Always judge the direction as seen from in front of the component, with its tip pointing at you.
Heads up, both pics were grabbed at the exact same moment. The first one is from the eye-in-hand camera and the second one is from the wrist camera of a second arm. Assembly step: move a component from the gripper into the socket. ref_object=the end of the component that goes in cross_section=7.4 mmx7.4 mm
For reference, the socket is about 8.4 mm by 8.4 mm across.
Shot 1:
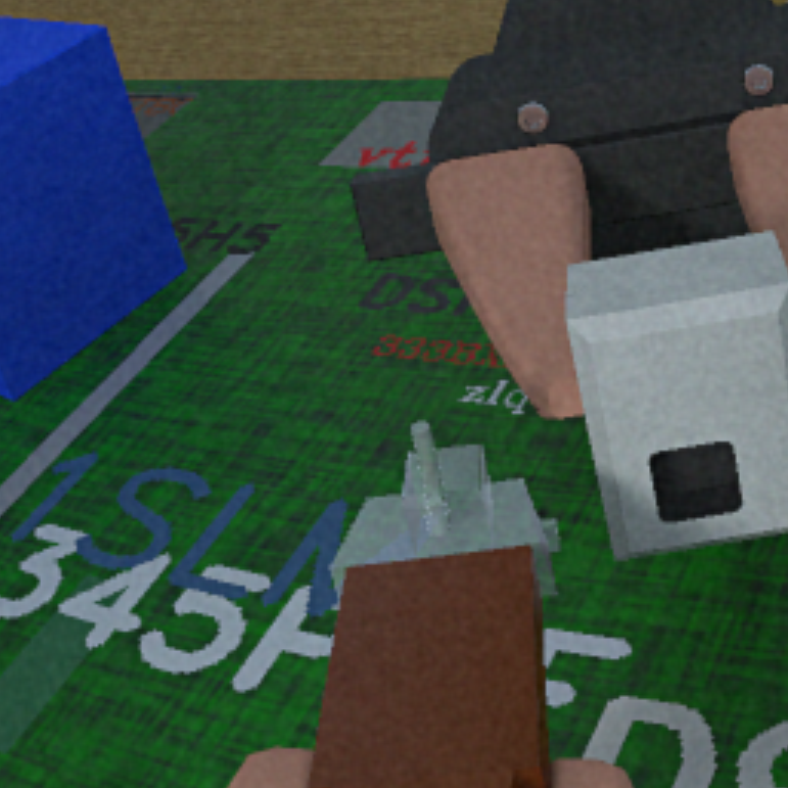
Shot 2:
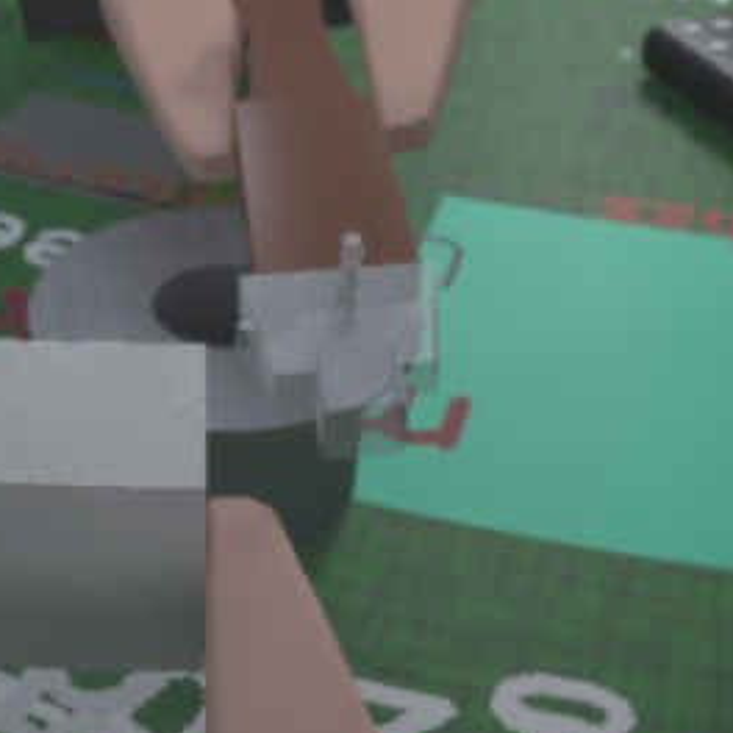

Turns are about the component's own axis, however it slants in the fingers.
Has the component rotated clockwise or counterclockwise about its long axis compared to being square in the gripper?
Clockwise
